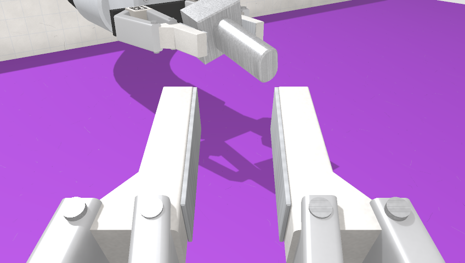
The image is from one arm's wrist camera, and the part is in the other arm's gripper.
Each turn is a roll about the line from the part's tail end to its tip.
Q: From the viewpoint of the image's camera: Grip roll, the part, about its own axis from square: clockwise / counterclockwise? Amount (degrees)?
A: 18 degrees counterclockwise
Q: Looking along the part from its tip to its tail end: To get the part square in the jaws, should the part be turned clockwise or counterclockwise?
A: Clockwise
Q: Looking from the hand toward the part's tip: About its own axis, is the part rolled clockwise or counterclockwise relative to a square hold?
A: Clockwise
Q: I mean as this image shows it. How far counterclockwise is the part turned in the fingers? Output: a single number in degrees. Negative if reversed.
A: +18
